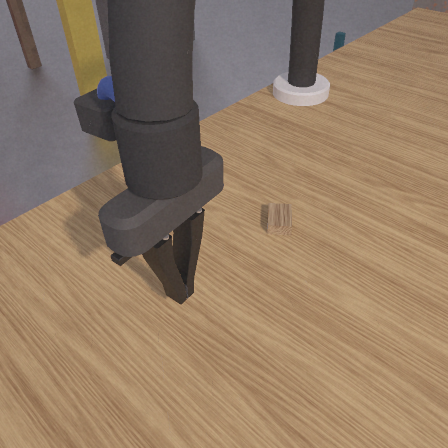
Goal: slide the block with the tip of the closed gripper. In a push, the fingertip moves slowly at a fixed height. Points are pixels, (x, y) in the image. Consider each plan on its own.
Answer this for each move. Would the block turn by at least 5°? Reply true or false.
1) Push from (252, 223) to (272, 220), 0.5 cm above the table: false
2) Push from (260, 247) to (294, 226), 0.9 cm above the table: true
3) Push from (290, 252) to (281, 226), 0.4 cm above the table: false
